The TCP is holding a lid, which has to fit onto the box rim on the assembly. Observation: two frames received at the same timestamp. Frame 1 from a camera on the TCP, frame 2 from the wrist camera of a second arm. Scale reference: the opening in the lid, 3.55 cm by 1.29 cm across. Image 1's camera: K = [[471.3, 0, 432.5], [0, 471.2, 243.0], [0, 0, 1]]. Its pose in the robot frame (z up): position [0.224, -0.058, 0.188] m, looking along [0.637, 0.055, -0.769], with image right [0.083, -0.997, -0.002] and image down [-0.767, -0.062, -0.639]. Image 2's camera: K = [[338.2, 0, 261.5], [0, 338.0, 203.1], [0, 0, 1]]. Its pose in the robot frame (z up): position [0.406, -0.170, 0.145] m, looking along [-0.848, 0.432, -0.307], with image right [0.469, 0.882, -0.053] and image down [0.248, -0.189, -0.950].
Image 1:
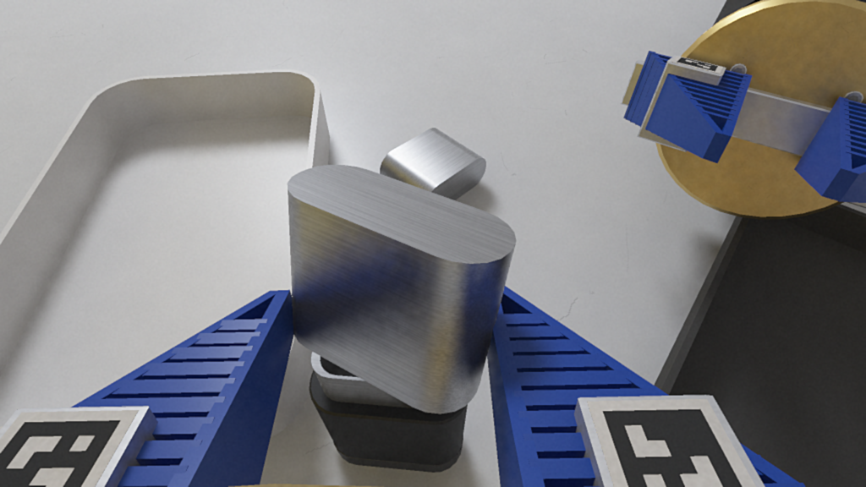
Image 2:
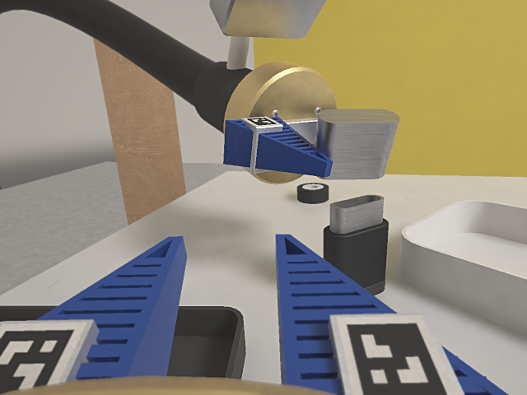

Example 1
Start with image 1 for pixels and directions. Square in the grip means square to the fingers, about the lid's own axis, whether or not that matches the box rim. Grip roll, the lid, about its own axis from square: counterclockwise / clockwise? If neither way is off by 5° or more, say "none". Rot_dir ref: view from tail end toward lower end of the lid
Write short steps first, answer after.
Across its lower end, its midline runs from (306, 309) to (474, 396)
Square in the fingers, that would run from (281, 340) to (482, 358)
So it's rolled about 29° clockwise
Answer: clockwise
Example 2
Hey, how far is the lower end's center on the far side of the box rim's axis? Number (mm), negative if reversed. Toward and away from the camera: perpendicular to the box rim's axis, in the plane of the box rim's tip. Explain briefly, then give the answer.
Image 1: lower end at (383, 349), box rim at (384, 358)
Image 2: lower end at (347, 171), box rim at (357, 201)
Let g be the gap along the axis, d the offset away from image 1's camera, and s the offset to the right in image 1
s ≈ 0.1 mm
In image 1 it looks 1.7 mm out along the axis: 0.45 g + 0.89 d = 1.7
In image 2 it looks 16.4 mm out along the axis: 0.95 g - 0.15 d - 0.27 s = 16.4
Solving: g = 16.3 mm, d = -6.3 mm
Answer: -6.3
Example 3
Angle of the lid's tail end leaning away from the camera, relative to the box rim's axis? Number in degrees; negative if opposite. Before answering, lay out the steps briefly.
Lower end at (383, 349)
30 mm back along its center line: (396, 217)
If it were straight, that would be at (367, 256)
The difference has a component of 40.1 px away from the camera
At about 4.81 px/mm, that's 40.1 / 4.81 = 8.3 mm
Its tail end leans asin(8.3 / 30) = 16° that way, so its lower end points toward the camera
Answer: 16
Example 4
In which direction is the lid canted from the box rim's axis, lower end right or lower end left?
left
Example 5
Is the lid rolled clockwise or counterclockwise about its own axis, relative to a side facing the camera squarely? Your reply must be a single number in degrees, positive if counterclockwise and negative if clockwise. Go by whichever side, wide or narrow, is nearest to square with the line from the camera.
-30
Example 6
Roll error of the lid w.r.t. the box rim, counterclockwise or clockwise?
clockwise
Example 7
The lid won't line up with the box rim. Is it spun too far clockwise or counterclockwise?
It's spun 25° too far clockwise.
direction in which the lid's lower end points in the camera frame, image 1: [-0.12, 0.84, 0.52]
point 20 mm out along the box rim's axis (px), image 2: (358, 165)
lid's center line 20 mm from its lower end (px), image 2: (354, 138)
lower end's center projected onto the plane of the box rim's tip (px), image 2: (347, 199)
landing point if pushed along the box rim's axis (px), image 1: (389, 383)
